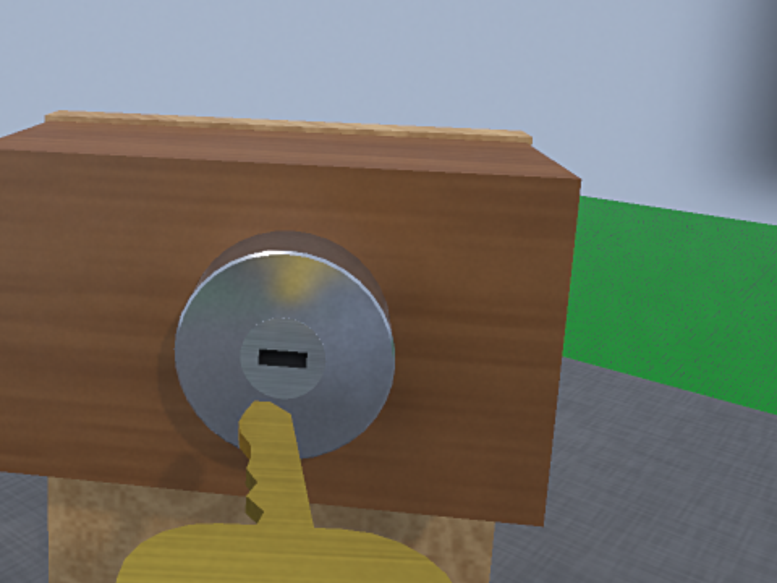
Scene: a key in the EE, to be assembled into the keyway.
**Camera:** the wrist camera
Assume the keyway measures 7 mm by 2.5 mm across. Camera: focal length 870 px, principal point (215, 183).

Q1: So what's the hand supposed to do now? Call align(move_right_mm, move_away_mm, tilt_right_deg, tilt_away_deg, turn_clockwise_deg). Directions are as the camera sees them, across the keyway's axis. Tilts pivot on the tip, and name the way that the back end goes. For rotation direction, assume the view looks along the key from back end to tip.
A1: align(1.5, 1.8, -9, 1, -2)
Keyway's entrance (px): (282, 358)
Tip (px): (261, 408)
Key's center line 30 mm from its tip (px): (282, 564)
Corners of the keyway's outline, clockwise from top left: (258, 348), (307, 352), (306, 368), (258, 364)
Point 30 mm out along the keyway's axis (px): (265, 461)
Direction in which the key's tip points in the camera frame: [-0.01, -0.20, 0.98]
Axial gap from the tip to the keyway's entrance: 21.1 mm
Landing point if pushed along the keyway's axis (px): (274, 344)
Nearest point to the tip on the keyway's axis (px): (271, 424)
